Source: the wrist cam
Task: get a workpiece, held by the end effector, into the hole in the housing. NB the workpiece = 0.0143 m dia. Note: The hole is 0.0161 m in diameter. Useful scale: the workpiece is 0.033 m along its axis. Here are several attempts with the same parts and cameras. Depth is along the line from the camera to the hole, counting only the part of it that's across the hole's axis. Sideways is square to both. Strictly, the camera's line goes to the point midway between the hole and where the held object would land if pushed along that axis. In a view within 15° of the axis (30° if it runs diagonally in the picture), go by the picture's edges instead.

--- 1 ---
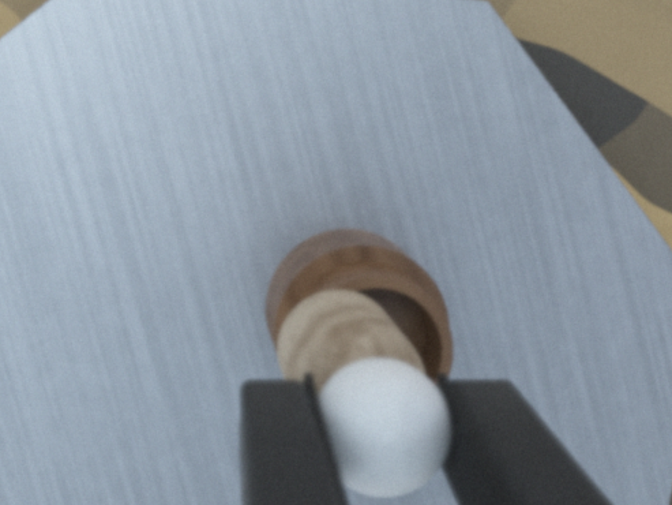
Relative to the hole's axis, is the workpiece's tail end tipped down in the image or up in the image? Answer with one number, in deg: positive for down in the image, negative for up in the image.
0

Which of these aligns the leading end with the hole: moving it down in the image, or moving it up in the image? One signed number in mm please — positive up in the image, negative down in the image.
-1.5
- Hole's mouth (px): [376, 352]

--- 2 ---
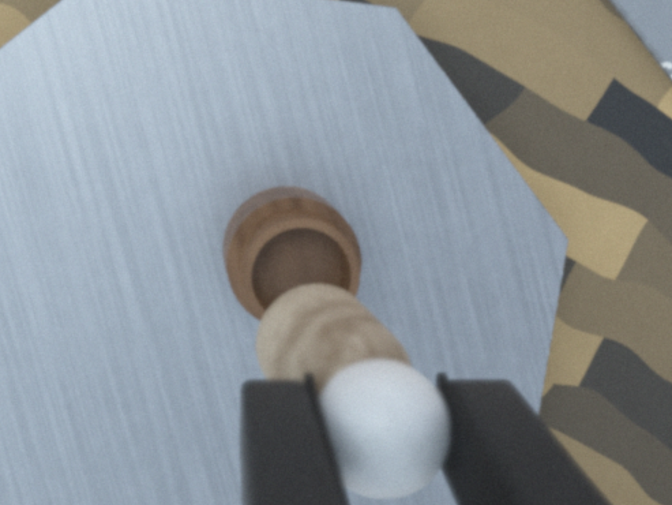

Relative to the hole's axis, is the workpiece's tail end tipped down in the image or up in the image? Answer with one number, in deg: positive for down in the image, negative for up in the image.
1

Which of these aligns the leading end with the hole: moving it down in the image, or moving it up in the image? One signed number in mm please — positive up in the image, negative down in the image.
-3.2
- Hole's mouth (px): [301, 276]

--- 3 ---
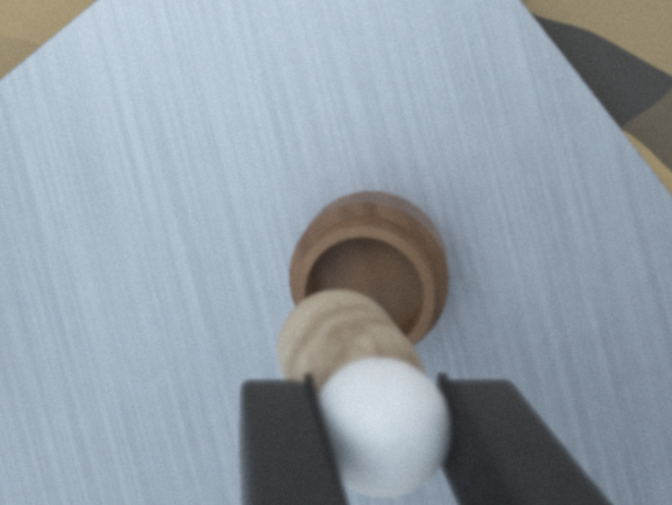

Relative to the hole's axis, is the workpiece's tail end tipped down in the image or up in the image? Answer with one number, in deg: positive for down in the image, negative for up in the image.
0

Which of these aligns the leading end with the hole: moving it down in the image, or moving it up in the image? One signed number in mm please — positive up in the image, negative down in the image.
1.7
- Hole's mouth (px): [363, 295]

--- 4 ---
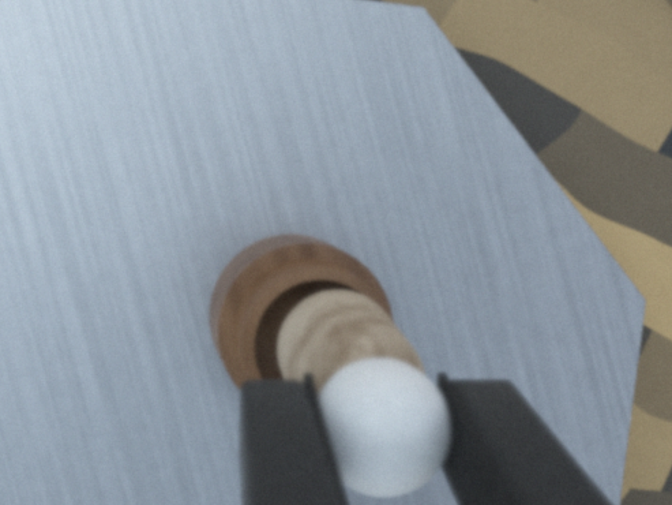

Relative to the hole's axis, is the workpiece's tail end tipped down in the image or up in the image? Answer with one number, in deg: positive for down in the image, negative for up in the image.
5

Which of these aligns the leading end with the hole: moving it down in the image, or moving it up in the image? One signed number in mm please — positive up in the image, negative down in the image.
-0.1
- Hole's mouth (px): [320, 346]

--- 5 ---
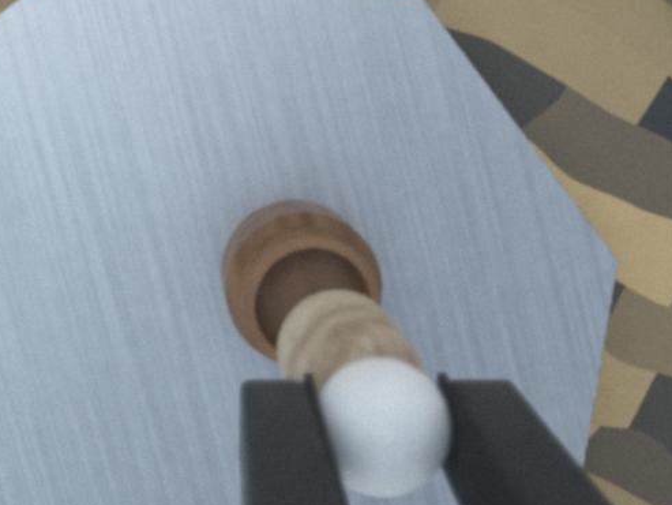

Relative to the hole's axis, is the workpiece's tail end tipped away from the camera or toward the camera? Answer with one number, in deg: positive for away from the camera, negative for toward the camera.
0

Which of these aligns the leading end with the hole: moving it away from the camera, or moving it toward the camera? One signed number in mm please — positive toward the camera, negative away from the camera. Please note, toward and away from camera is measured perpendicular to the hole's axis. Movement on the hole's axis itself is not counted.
0.0
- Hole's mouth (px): [312, 305]

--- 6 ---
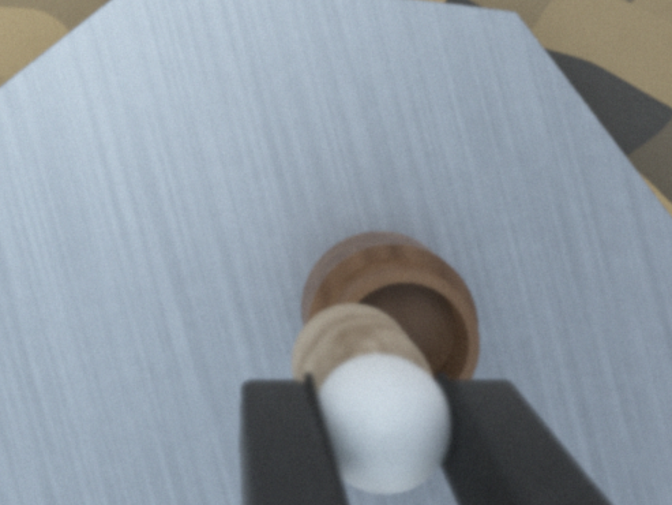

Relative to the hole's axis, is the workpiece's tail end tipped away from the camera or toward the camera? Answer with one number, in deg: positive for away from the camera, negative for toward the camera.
-3
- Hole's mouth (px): [404, 345]

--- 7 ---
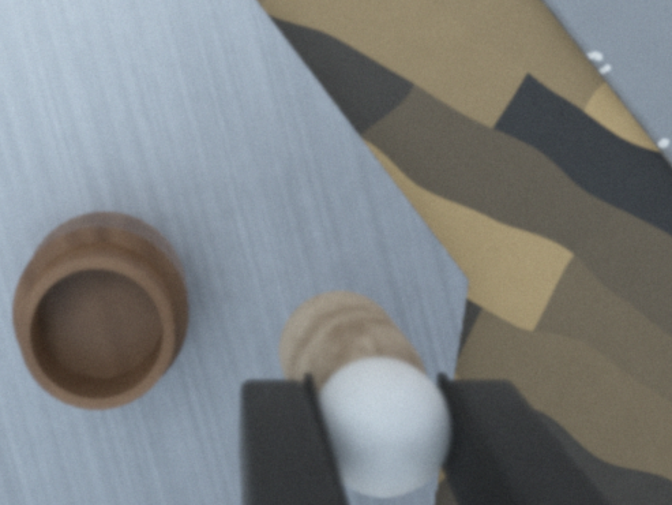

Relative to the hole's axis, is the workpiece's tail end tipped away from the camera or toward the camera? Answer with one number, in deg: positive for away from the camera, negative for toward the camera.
0

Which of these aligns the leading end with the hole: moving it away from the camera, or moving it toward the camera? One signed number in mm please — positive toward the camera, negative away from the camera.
6.5
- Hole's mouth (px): [96, 334]

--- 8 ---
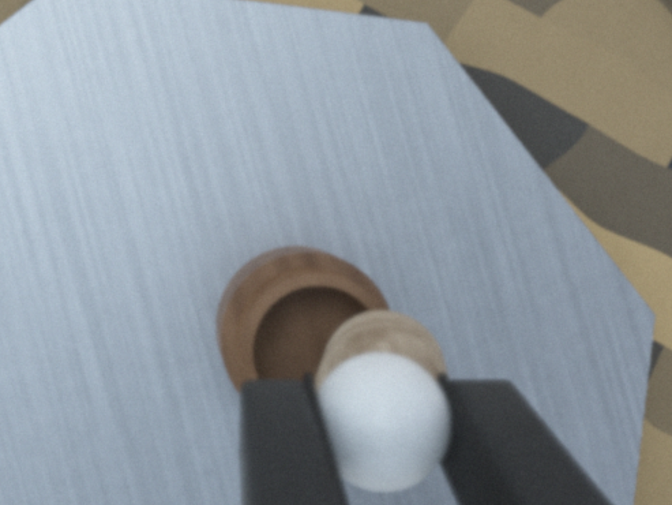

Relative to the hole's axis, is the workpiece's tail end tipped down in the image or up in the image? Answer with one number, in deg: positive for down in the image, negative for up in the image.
1

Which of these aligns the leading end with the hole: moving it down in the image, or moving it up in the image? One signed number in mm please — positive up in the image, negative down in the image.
1.6
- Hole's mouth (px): [318, 351]
